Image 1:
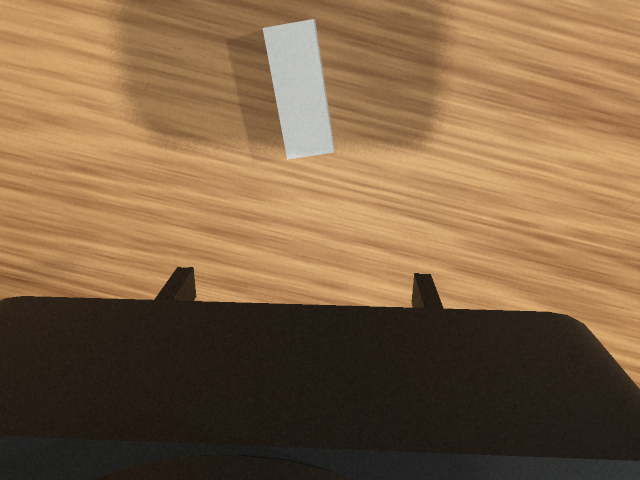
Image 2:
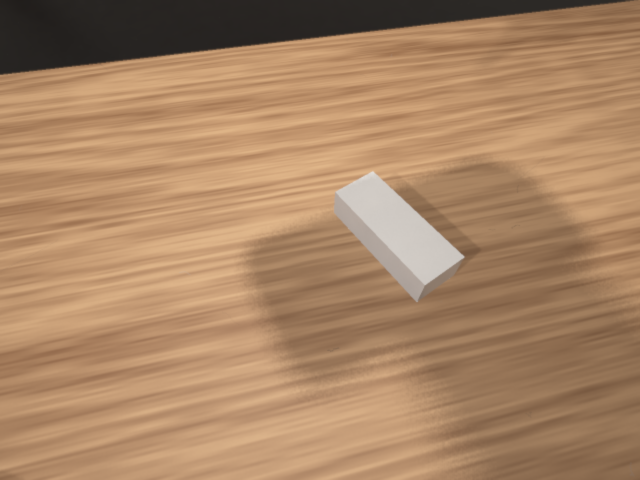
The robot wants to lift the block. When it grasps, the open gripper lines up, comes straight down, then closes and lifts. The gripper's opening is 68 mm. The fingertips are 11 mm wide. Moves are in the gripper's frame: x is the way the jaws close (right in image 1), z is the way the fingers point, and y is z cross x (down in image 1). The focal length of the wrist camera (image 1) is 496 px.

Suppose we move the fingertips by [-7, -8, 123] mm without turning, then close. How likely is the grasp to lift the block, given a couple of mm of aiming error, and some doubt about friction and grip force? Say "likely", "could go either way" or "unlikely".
unlikely

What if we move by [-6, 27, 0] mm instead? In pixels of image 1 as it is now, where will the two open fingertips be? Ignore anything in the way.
[184, 353] and [388, 360]

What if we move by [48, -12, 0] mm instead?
[350, 249] and [579, 255]

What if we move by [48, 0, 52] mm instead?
[345, 227] and [513, 231]

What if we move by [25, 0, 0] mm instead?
[275, 284] and [495, 290]
